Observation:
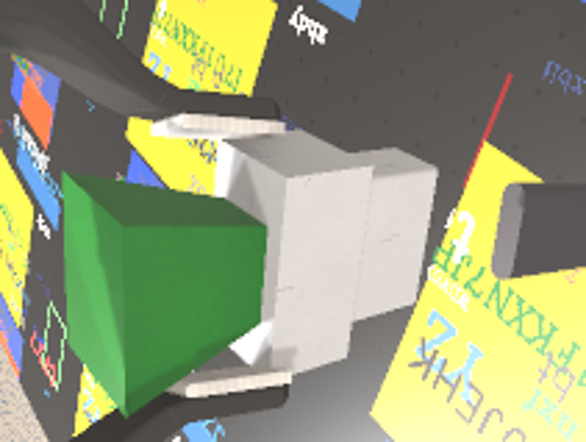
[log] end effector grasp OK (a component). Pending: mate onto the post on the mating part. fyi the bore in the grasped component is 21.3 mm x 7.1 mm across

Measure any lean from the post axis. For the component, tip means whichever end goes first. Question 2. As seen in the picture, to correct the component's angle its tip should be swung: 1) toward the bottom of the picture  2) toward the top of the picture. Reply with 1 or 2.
1
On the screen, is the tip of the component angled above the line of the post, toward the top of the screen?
Yes
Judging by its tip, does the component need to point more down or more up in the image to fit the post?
down
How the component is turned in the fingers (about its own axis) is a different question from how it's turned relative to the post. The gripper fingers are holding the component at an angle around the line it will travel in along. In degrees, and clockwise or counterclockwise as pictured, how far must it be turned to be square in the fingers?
24.3 degrees, counterclockwise
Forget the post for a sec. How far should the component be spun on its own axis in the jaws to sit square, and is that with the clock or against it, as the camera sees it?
24.3 degrees against the clock
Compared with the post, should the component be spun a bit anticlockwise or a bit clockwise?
anticlockwise
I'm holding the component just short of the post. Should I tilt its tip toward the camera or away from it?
Away from the camera.
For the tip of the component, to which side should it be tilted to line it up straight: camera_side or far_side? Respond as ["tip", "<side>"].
["tip", "far_side"]
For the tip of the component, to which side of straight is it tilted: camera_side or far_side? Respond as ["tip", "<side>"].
["tip", "camera_side"]
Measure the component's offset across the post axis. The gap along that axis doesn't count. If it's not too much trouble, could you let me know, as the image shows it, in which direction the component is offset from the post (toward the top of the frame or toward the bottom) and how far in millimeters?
Toward the top of the frame, 2 mm
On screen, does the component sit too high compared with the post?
Yes
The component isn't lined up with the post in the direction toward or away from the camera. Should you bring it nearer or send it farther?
Nearer
